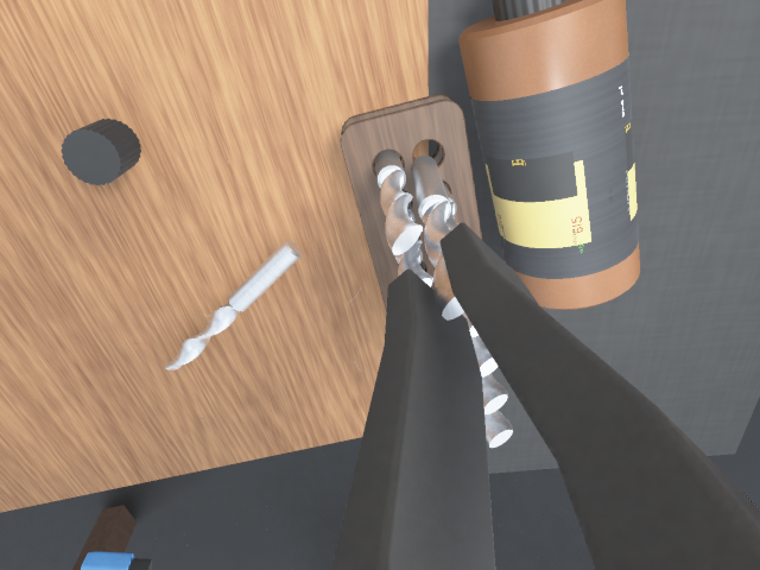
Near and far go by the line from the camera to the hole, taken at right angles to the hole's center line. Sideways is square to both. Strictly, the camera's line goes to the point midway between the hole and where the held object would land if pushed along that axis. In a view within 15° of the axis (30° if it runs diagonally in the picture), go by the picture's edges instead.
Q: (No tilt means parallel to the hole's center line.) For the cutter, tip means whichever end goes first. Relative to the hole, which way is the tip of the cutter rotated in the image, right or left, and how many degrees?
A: Right, 3 degrees
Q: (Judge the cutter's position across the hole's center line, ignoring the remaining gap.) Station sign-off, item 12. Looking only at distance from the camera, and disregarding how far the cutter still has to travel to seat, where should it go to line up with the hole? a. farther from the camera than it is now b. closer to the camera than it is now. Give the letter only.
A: b
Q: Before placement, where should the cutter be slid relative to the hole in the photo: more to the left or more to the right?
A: It should be slid more to the right.
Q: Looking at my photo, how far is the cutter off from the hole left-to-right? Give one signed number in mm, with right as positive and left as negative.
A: -4 mm
